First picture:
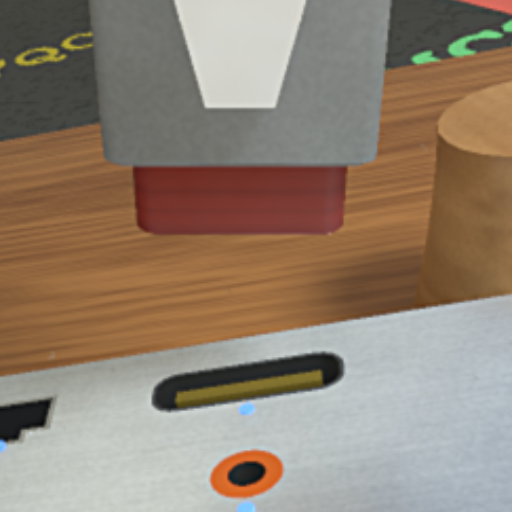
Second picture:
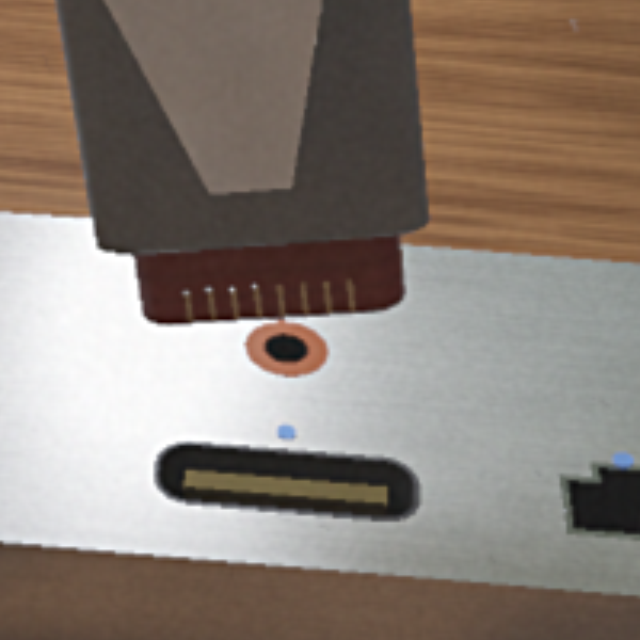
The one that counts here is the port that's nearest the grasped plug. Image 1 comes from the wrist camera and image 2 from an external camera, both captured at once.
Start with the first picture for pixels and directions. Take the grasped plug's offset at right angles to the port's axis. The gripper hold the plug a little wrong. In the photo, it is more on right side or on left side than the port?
Right side
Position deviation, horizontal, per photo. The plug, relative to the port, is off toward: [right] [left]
Right
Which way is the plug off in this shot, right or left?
It's off to the right.
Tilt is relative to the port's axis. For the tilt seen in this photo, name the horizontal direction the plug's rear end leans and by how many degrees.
Right, 10°
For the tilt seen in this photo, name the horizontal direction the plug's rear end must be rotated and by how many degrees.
Left, 10°
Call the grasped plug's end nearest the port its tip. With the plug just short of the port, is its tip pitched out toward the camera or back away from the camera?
Back away from the camera
